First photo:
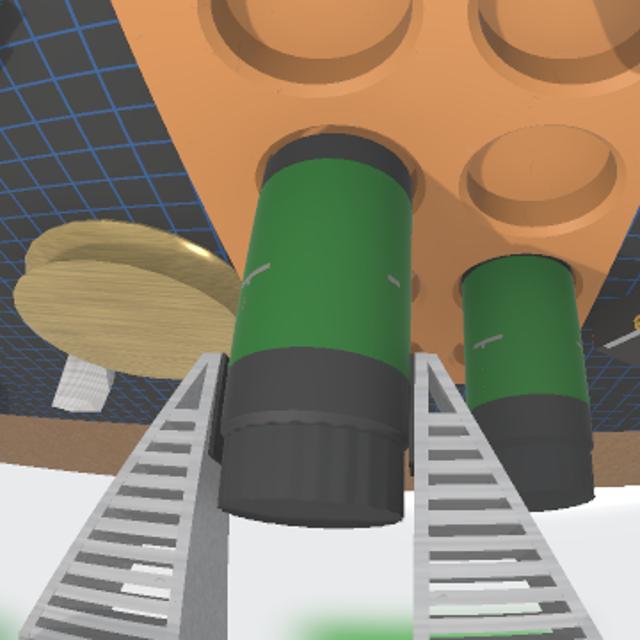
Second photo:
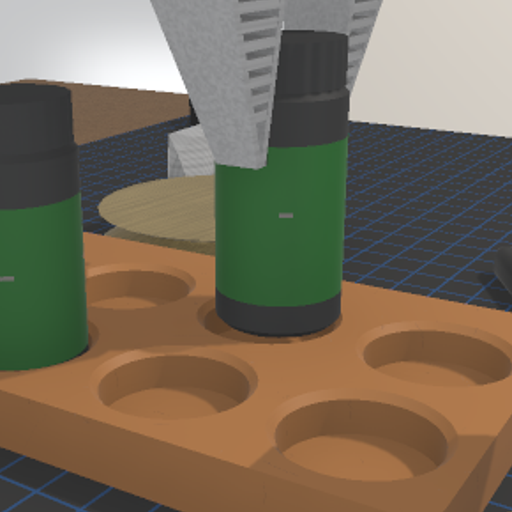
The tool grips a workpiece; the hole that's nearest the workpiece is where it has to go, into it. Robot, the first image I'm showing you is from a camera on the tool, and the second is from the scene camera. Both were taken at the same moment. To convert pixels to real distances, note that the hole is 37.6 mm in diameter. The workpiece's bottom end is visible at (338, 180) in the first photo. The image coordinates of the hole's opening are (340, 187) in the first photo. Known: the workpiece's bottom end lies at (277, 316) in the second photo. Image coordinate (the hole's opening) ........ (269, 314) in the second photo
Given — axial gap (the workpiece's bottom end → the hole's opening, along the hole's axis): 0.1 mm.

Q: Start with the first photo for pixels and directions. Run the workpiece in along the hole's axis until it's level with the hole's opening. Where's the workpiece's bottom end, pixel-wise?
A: (338, 180)
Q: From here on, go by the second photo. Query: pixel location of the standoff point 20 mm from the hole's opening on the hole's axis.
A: (270, 248)
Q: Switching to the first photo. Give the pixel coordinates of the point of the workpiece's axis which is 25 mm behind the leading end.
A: (328, 267)
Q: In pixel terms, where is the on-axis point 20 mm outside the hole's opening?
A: (332, 255)
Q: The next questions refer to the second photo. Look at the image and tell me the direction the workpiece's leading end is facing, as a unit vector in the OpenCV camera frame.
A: [0.02, 0.94, 0.34]
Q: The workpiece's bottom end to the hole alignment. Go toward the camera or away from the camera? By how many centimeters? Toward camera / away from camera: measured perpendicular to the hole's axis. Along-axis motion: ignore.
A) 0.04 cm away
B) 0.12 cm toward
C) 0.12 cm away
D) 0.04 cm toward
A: C
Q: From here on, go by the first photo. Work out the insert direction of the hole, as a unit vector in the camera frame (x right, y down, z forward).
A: [0.00, -0.90, 0.44]
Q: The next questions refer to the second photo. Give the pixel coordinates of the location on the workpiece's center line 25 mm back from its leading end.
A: (279, 231)
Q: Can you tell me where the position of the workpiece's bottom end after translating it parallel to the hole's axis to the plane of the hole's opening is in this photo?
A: (277, 316)
